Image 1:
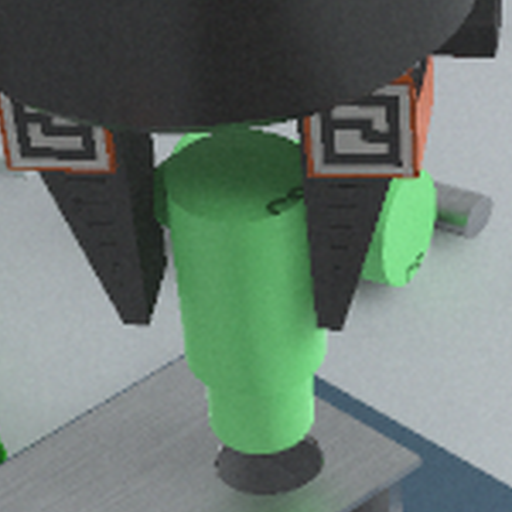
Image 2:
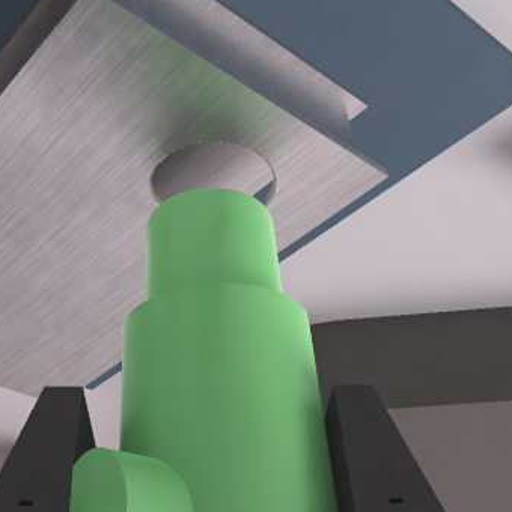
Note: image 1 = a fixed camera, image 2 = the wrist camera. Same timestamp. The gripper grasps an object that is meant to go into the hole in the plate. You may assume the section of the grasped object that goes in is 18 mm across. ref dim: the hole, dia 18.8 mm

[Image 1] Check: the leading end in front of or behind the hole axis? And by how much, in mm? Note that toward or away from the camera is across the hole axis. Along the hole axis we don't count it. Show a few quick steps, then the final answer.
Image 1: leading end at [262, 419], hole at [269, 460]
Image 2: leading end at [209, 223], hole at [212, 187]
Let g be the gap along the axis, d the offset away from image 1's camera, and s the offset to the right in image 1
s ≈ -0.5 mm
In image 1 it looks 6.9 mm out along the axis: 0.79 g + 0.61 d = 6.9
In image 2 it looks 5.2 mm out along the axis: 0.75 g - 0.66 d - 0.11 s = 5.2
Solving: g = 7.9 mm, d = 1.1 mm
So: 1.1 mm behind
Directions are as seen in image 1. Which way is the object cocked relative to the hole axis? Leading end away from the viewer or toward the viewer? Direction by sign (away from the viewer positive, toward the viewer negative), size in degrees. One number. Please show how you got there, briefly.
Leading end at [262, 419]
50 mm back along its center line: [240, 182]
If it were straight, that would be at [235, 164]
The difference has a component of 17.0 px toward the viewer
At about 3.41 px/mm, that's 17.0 / 3.41 = 5.0 mm
Its back end leans asin(5.0 / 50) = 6° that way, so its leading end points away from the viewer
So: +6
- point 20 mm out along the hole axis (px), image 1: [259, 365]
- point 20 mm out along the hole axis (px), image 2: [216, 301]
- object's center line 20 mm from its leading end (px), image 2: [217, 359]
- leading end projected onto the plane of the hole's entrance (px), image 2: [207, 182]
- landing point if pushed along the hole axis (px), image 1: [266, 456]
